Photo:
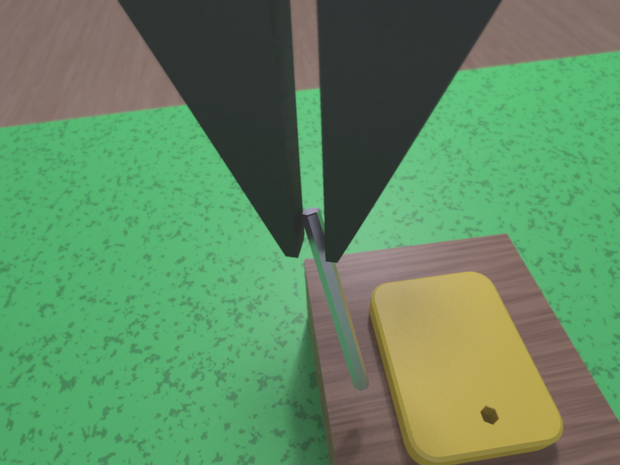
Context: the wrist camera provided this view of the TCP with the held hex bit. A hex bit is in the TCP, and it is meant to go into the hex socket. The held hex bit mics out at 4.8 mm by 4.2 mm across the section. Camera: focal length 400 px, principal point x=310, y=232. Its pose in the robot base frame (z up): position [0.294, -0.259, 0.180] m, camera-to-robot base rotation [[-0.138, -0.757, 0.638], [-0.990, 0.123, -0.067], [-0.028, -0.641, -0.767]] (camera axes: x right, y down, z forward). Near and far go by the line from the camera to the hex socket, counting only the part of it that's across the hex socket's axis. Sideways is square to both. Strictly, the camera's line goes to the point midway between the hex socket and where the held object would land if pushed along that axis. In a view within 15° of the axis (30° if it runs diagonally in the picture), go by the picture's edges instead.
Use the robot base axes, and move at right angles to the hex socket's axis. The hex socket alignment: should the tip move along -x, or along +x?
-x
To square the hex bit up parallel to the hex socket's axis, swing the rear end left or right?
right
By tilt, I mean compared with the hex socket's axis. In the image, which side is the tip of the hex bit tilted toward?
Right
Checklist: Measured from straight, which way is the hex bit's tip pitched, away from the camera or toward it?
The tip is pitched 9.7° toward the camera.
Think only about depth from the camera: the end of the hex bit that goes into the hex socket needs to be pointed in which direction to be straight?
Away from the camera
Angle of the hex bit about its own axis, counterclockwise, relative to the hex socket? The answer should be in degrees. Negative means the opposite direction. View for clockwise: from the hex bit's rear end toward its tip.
-19.5
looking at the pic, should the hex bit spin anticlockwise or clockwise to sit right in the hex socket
anticlockwise
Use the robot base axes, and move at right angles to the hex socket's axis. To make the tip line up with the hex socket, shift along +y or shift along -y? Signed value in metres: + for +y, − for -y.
-0.0349
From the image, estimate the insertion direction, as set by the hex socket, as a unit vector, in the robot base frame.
[0.00, 0.00, -1.00]
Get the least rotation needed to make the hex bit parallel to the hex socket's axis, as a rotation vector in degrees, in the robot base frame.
[11, -25, 0]
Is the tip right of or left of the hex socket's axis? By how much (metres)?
0.0330 m left
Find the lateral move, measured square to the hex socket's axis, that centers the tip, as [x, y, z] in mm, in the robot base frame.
[-12.6, -34.9, 0.0]
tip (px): x=361, y=385
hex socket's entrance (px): x=489, y=415
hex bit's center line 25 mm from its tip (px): x=342, y=319
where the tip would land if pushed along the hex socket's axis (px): x=360, y=389
